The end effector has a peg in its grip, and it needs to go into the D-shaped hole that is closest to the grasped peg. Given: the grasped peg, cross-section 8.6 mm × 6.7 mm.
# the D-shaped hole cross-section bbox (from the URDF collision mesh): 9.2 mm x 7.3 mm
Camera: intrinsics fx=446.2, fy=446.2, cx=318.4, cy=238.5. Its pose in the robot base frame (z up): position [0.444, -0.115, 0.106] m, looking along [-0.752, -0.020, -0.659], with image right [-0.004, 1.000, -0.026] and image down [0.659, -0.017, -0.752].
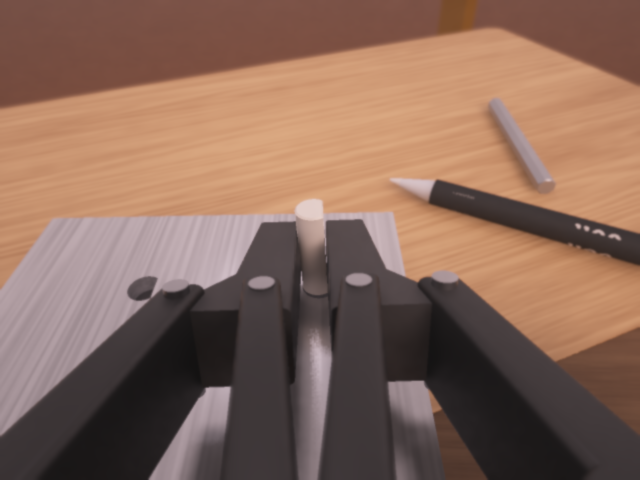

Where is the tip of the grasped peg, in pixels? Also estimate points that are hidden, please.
(318,284)

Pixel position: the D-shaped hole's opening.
(319,285)

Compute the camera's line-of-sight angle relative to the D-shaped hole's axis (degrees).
43°

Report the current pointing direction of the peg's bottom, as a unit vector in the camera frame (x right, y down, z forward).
[0.06, 0.78, 0.62]

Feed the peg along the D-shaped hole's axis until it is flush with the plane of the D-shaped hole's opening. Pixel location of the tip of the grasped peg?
(318,285)

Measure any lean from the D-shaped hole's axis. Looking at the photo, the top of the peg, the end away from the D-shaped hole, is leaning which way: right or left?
left

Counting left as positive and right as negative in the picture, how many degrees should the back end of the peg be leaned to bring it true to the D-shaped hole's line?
-2°

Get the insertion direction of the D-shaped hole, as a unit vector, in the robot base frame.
[0.00, 0.00, -1.00]

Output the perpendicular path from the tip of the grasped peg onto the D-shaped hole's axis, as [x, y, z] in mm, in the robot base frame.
[0.0, 0.2, 0.0]

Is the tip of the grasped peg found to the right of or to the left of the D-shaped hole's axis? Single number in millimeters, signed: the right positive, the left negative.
0

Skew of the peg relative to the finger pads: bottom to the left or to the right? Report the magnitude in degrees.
Right, 2°

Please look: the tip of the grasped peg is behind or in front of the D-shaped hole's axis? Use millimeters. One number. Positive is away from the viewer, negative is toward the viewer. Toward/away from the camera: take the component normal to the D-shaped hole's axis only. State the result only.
0
